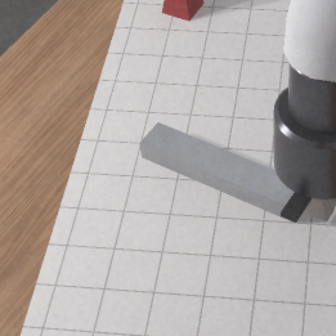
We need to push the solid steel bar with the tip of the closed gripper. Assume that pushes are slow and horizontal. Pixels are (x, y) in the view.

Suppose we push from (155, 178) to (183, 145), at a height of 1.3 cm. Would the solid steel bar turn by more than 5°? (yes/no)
yes
